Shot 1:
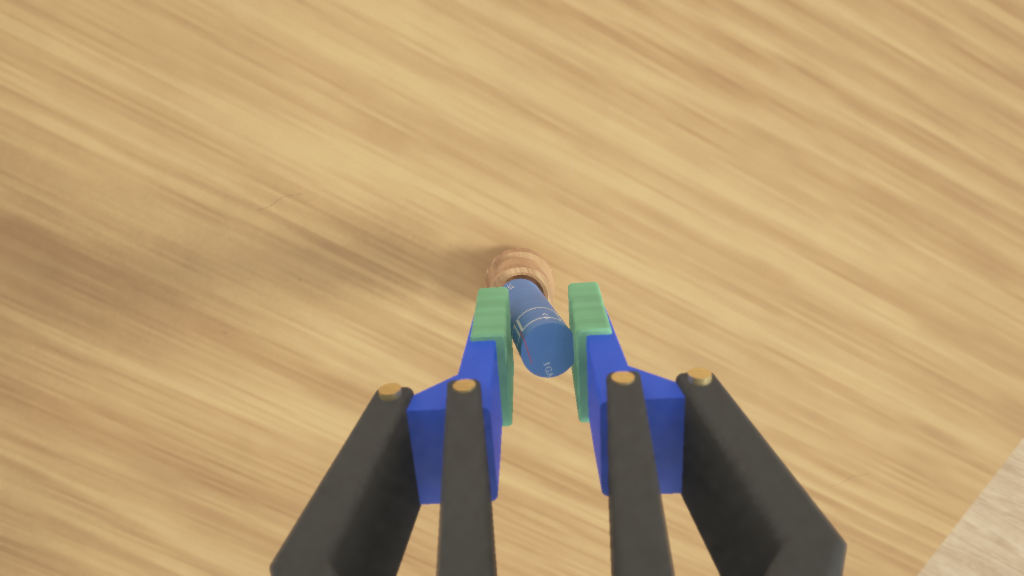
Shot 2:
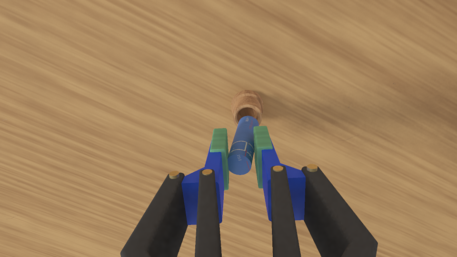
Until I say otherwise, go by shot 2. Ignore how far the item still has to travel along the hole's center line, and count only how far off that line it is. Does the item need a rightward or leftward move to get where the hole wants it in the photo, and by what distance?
Leftward, 1 mm
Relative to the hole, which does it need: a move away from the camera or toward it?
toward
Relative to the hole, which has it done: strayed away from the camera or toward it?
away
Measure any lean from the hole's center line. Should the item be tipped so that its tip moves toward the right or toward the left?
Its tip should move toward the left.
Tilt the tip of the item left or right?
Left
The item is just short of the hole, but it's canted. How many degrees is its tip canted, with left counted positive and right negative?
-8°
